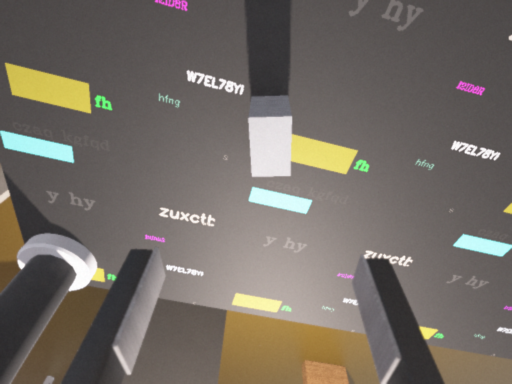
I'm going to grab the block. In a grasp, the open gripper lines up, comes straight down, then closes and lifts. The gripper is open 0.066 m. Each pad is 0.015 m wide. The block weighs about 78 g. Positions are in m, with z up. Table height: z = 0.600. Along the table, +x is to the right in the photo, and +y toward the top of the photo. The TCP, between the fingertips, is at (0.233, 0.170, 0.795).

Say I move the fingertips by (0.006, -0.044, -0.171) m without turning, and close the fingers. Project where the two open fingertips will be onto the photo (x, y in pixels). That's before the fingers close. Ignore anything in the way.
(233, 150) and (306, 152)

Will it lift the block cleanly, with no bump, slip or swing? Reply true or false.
true
